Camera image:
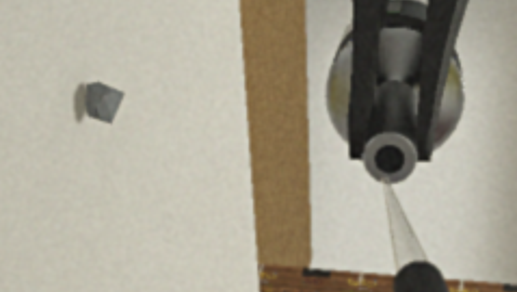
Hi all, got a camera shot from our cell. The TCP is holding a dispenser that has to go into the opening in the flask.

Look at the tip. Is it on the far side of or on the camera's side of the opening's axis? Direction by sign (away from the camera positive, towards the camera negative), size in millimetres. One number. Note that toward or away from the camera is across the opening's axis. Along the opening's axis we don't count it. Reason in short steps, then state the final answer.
Tip at (384, 180), opening at (389, 159)
Gap along the axis ≈ 26.7 mm
Pushed straight in, it lands at (388, 143)
Its miss has a component of 15.4 px towards the camera
Scale that way ≈ 3.78 px/mm
Offset = 15.4 / 3.78 = 4.1 mm
=> -4.1
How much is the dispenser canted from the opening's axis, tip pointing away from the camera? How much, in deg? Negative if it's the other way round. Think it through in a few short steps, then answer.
If it were straight, the dispenser would be seen about 20° from end-on
It's seen about 20° from end-on
Its tail end leans 20 - 20 = 0°
=> 0
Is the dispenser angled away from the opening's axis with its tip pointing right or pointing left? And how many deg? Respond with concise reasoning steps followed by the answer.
Tip at (384, 180)
50 mm back along its center line: (415, 274)
If it were straight, that would be at (375, 277)
The difference has a component of 39.0 px right
At about 5.67 px/mm, that's 39.0 / 5.67 = 6.9 mm
Its tail end leans asin(6.9 / 50) = 8° that way, so its tip points left
=> left, 8°
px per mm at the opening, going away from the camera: 3.8
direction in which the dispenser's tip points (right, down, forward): [-0.14, -0.25, 0.96]
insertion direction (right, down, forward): [0.00, -0.25, 0.97]
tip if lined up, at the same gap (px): (386, 197)
